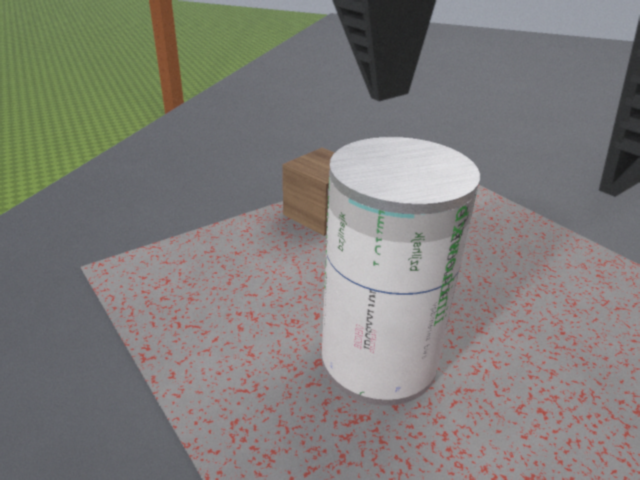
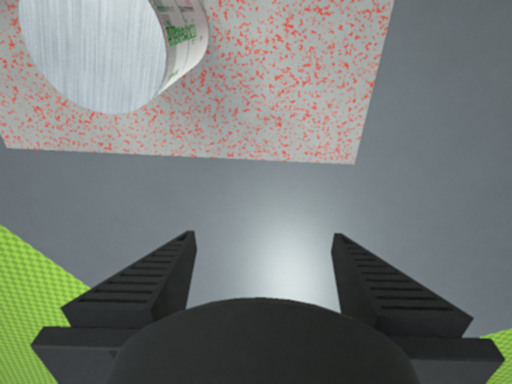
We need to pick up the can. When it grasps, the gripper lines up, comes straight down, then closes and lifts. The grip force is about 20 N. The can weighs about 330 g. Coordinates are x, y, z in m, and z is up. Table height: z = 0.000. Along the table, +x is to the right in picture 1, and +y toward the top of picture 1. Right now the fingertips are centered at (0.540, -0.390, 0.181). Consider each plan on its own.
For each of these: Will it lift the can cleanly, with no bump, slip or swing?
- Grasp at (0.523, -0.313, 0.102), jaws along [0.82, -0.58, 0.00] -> No
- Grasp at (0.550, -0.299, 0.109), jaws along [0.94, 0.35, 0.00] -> No
